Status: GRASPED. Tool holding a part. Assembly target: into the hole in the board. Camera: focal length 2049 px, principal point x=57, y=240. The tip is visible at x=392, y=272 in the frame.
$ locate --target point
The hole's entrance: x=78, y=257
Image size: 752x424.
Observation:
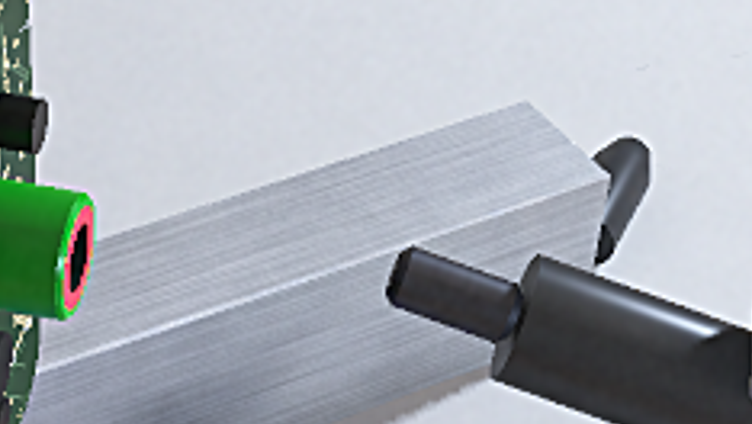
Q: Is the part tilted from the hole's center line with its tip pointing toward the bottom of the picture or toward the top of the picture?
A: Up
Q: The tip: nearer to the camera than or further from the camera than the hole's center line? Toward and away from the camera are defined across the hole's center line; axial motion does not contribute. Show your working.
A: Tip at x=392, y=272, hole at x=78, y=257
Gap along the axis ≈ 26.5 mm
Pushed straight in, it lands at x=96, y=220
Its miss has a component of 10.8 px further from the camera
Scale that way ≈ 2.54 px/mm
Offset = 10.8 / 2.54 = 4.3 mm
So: Further
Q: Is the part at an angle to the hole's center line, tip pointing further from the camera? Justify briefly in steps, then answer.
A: If it were straight, the part would be seen about 86° from end-on
It's seen about 95° from end-on
Its back end leans 95 - 86 = 9° further from the camera, so its tip points nearer to the camera
So: No
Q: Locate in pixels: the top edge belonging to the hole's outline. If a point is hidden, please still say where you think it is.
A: x=84, y=222
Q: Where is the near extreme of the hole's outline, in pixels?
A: x=70, y=256
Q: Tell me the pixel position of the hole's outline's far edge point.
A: x=86, y=258
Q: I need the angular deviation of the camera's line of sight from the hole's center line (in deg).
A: 77
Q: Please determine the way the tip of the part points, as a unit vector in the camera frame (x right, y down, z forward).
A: [-0.94, -0.34, 0.08]
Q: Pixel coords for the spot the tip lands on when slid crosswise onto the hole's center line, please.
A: x=381, y=312
